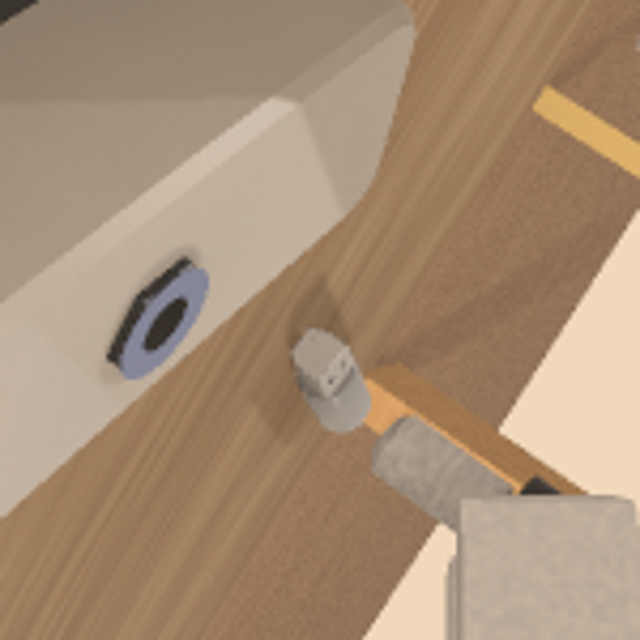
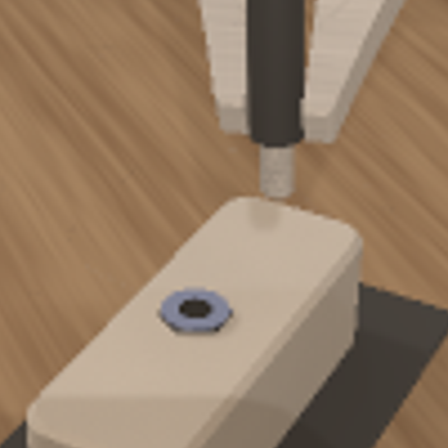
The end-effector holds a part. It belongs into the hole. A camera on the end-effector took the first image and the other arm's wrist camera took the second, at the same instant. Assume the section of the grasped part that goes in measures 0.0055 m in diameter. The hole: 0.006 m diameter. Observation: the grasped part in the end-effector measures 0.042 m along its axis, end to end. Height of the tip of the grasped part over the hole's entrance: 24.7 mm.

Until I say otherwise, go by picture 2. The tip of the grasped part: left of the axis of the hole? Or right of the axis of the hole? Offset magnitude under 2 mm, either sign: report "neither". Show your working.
Tip at (277, 193), hole at (195, 309)
Gap along the axis ≈ 24.7 mm
Pushed straight in, it lands at (271, 315)
Its miss has a component of 75.8 px right
Scale that way ≈ 5.81 px/mm
Offset = 75.8 / 5.81 = 13.0 mm
=> right
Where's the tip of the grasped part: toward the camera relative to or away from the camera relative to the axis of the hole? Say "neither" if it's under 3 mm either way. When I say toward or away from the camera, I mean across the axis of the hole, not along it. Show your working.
Picture 2: tip at (277, 193), hole at (195, 309)
Picture 1: tip at (385, 437), hole at (165, 324)
Let g be the gap along the axis, d the offset away from picture 2's camera, and s the offset to the right in picture 2
s ≈ 13.1 mm
In picture 2 it looks 19.1 mm out along the axis: 0.81 g + 0.59 d - 0.02 s = 19.1
In picture 1 it looks -3.0 mm across the axis (down is positive): 0.99 d - 0.15 s = -3.0
Solving: g = 24.7 mm, d = -1.0 mm
=> neither
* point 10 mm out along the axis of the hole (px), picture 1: (252, 388)
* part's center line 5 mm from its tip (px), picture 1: (437, 475)
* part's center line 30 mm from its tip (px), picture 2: (275, 25)
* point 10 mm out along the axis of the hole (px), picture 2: (196, 261)
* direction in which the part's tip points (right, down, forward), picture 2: [0.08, 0.78, 0.62]
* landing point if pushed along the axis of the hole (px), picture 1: (142, 261)
